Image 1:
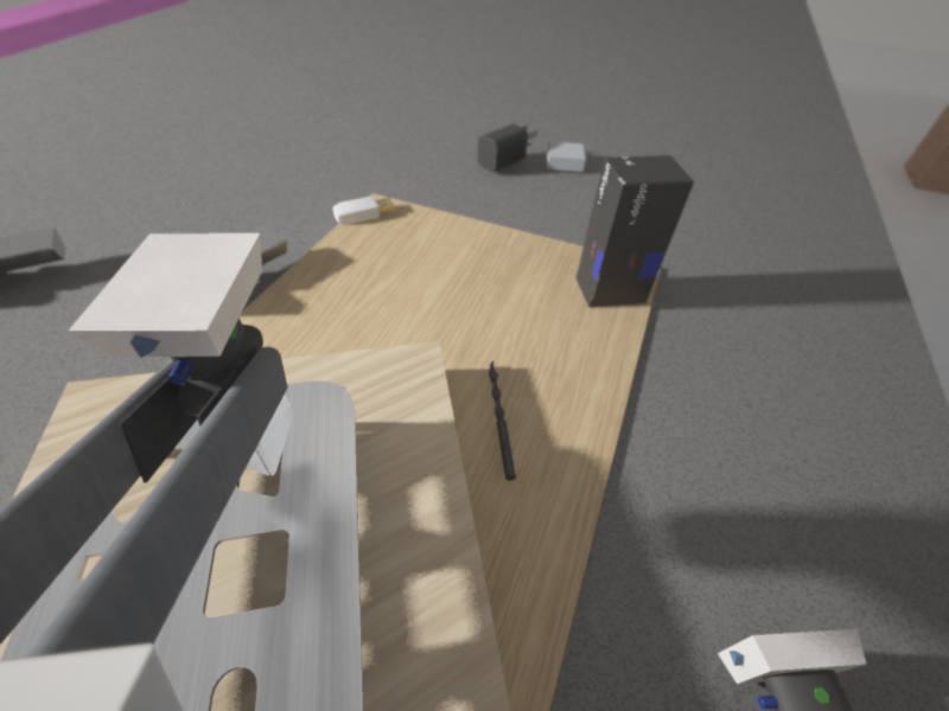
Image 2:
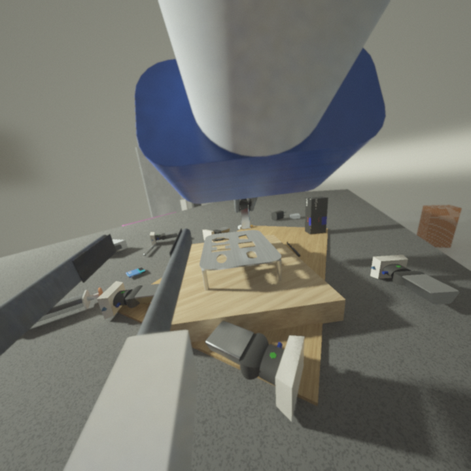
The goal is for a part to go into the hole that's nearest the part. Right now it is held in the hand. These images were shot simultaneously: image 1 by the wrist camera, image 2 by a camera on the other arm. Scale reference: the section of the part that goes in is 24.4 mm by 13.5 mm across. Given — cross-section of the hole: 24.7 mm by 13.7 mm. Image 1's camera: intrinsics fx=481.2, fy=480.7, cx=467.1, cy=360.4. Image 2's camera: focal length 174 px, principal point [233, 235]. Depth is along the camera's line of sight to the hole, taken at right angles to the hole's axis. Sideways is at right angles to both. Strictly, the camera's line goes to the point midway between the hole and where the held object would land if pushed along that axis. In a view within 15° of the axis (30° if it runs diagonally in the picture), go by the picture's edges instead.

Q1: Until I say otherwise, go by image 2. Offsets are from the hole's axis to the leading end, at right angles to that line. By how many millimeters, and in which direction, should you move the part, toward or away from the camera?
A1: 1.3 mm away from the camera
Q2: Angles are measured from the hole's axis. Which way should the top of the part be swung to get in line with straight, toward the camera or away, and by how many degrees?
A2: Toward the camera, 2°
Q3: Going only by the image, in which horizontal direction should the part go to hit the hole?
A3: Leftward
